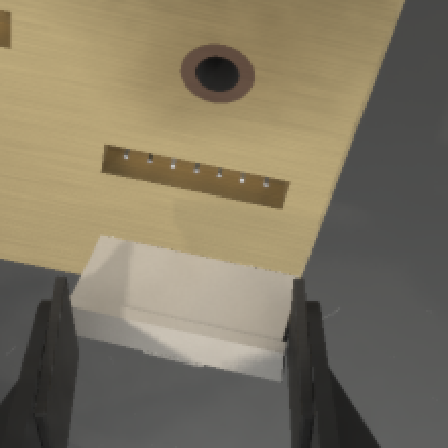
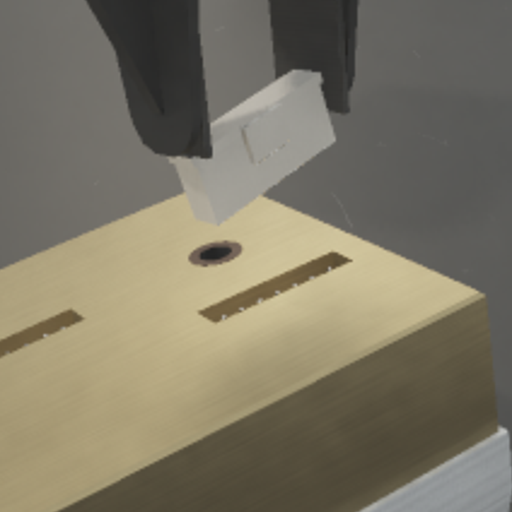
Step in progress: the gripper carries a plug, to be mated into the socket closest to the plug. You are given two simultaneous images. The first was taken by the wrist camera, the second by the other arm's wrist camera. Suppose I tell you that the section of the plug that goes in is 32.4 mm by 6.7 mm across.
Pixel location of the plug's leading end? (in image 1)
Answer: [199, 267]
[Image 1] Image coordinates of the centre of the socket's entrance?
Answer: [194, 177]
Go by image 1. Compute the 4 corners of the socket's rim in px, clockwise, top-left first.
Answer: [104, 143], [290, 181], [281, 209], [101, 172]
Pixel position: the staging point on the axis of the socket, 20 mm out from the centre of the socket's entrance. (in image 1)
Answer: [178, 263]
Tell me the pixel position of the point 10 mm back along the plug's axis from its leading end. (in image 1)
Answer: [181, 316]
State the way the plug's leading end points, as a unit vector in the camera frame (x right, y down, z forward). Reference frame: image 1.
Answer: [0.25, -0.68, 0.68]
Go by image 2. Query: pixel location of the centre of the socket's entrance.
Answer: [276, 285]
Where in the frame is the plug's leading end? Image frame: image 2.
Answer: [267, 179]
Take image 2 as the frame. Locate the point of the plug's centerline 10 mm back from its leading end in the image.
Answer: [252, 134]
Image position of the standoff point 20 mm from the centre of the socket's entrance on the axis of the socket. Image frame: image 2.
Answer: [258, 193]
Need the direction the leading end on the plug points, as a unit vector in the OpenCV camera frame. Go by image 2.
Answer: [0.25, 0.75, 0.61]
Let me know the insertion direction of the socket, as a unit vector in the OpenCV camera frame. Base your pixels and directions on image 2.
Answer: [0.15, 0.83, 0.54]
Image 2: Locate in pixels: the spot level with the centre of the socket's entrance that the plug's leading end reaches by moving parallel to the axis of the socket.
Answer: [285, 277]
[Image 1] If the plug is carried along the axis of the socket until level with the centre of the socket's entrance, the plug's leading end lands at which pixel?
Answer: [214, 174]
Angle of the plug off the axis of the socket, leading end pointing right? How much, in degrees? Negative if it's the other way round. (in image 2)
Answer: +6.8
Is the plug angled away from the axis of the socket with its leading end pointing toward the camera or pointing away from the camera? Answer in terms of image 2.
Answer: away
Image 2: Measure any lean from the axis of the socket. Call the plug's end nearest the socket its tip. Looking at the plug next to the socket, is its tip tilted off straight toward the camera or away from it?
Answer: Its tip is tilted off away from the camera.
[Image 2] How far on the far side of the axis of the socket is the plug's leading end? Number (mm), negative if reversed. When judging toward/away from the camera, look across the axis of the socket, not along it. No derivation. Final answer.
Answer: +2.9
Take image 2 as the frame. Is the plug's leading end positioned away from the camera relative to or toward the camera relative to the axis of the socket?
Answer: away
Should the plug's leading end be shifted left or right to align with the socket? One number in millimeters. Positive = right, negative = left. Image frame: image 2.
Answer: -2.1
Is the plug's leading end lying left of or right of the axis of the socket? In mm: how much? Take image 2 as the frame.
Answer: 2.1 mm right
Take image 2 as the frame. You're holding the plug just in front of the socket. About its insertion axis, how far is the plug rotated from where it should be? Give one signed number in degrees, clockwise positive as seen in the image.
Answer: -9.7°
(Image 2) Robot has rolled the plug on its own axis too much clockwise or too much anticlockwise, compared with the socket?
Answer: anticlockwise
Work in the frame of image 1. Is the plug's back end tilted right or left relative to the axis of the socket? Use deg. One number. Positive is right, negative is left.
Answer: -8.5
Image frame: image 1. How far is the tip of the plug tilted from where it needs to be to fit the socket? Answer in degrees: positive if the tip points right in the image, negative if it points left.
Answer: +8.5°
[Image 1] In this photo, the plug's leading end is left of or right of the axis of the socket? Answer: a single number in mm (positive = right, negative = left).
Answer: +3.4
